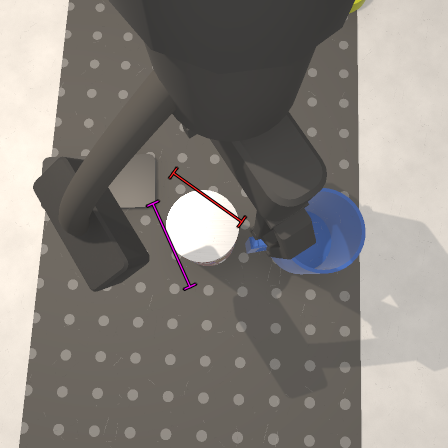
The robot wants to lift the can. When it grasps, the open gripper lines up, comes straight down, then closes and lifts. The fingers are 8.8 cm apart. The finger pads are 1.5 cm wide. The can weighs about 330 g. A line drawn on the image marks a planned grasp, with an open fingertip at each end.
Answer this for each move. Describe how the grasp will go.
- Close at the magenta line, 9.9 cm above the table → It slips out as the fingers close.
